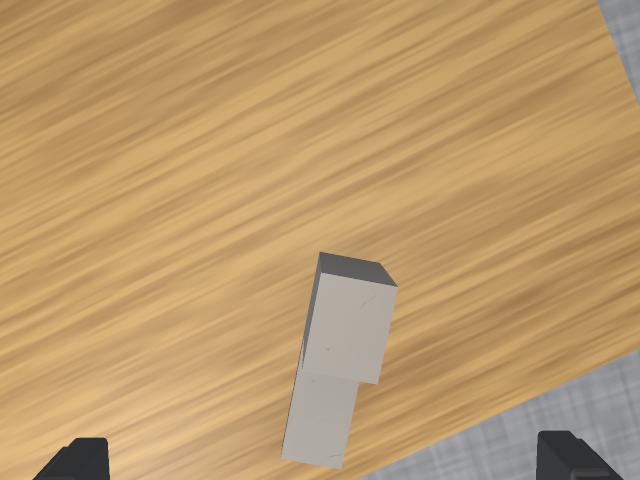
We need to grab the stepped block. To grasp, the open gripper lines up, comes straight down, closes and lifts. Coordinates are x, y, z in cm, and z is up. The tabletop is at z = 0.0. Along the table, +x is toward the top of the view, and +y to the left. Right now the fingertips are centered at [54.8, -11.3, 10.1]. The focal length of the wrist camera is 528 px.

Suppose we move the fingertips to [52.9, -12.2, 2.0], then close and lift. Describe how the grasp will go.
The fingers miss it, and close on air.

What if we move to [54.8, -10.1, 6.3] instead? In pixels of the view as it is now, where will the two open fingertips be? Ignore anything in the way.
[117, 408] and [448, 403]

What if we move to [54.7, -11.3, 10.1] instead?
[110, 478] and [535, 471]

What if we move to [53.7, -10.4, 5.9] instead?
[134, 434] and [453, 429]

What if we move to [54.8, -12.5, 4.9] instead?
[203, 389] and [507, 384]
